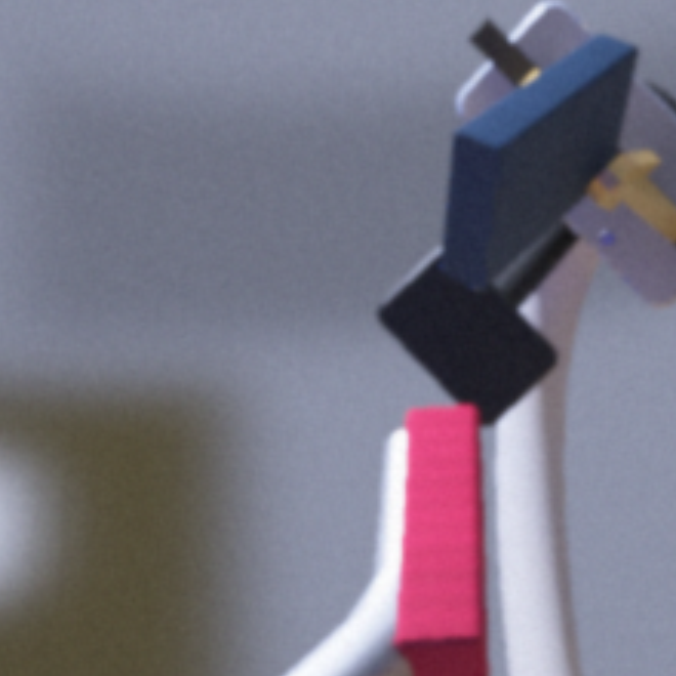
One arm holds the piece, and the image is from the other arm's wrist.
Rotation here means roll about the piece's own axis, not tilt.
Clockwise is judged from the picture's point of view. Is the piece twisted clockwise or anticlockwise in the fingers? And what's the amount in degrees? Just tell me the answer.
Anticlockwise, 26 degrees

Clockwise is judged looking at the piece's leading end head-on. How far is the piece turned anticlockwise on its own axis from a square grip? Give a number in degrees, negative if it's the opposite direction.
26

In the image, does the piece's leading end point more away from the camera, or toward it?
Toward
